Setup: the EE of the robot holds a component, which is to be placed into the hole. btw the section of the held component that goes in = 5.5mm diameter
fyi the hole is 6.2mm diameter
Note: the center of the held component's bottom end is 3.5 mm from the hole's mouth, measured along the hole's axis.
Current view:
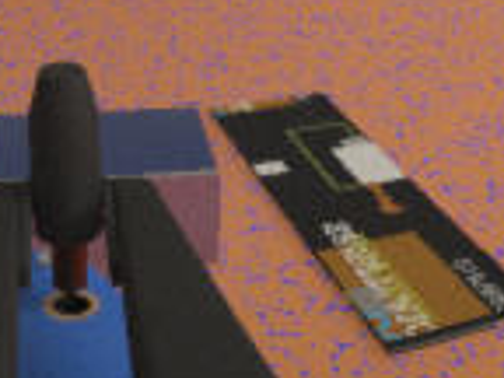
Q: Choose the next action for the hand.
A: It's lined up and straight, so slide it straight in.
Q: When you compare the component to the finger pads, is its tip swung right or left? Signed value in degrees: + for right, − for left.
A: 0
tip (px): x=70, y=287
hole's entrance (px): x=71, y=304
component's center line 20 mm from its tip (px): x=65, y=179
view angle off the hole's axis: 55°
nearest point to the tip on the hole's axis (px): x=70, y=287
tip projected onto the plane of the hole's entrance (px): x=71, y=304
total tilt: 0°
